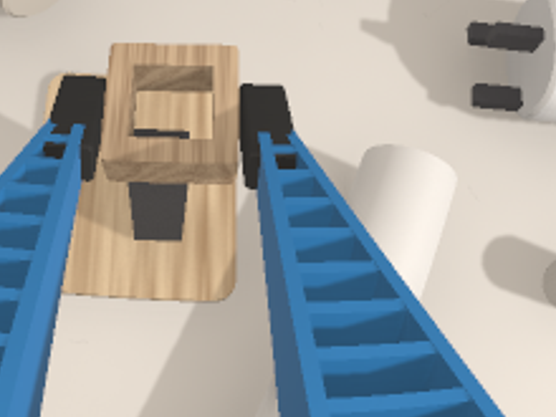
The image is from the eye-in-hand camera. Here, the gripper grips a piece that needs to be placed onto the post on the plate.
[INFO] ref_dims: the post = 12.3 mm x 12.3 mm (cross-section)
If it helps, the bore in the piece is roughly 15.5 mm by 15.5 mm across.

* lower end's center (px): [173, 125]
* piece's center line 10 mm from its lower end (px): [171, 102]
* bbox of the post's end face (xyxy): [135, 132, 182, 175]
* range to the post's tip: 15.2 cm
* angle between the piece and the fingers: 58 degrees
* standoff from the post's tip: 6.3 mm
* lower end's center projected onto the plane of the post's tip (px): [172, 137]
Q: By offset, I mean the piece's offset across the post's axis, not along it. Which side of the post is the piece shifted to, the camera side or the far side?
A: The far side, 3.7 mm.
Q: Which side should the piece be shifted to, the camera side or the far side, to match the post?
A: The camera side, 3.7 mm.
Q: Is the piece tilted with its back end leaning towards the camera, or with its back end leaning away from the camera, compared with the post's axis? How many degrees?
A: 2 degrees away
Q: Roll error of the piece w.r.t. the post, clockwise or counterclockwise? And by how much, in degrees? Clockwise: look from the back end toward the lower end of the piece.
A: 0 degrees
